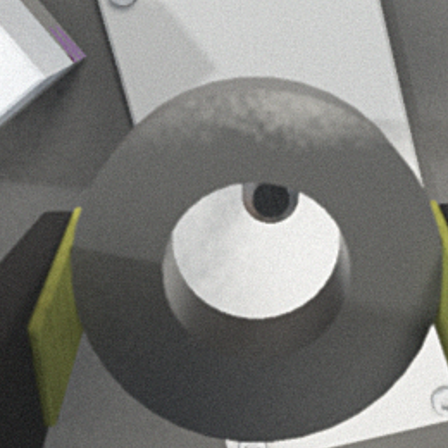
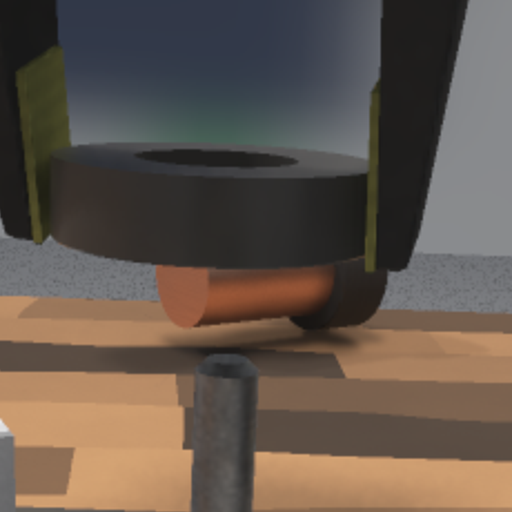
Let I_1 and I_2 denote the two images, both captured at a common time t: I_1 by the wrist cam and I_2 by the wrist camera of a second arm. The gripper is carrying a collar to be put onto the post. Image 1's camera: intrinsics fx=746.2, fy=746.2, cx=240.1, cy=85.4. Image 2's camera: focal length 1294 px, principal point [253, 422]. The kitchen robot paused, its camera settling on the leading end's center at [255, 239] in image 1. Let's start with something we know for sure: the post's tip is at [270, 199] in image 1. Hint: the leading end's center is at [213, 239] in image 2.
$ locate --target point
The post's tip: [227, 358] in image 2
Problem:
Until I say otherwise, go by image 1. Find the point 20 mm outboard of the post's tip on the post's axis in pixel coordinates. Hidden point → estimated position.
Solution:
[276, 255]
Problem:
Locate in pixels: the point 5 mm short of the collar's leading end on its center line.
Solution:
[256, 256]
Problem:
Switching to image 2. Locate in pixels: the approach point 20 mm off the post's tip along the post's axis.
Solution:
[233, 194]
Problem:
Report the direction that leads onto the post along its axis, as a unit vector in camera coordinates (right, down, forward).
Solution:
[-0.04, 0.95, 0.30]
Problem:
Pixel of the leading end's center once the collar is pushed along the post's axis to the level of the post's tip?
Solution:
[209, 357]
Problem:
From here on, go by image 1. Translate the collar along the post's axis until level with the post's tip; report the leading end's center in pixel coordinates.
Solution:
[254, 201]
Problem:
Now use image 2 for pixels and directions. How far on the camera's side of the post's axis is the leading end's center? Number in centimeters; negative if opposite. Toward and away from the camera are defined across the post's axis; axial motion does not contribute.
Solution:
-0.04
